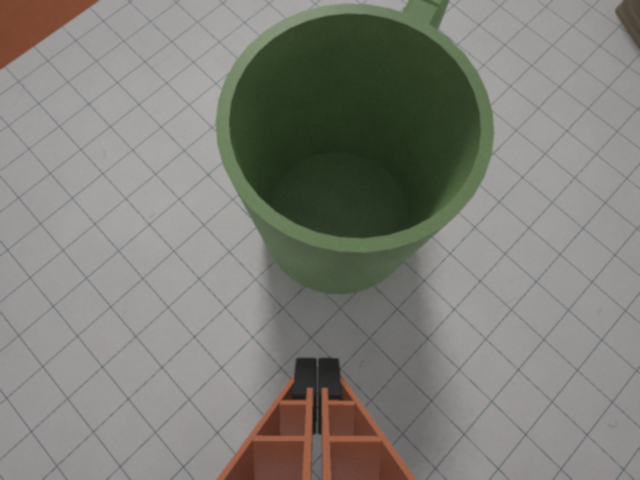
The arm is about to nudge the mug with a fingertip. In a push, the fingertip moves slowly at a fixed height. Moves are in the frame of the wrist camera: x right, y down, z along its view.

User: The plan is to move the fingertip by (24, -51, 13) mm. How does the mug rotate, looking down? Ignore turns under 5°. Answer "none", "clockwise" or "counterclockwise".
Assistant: counterclockwise

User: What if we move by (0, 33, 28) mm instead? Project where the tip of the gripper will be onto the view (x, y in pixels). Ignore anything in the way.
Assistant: (317, 433)

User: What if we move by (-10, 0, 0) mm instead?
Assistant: (288, 376)
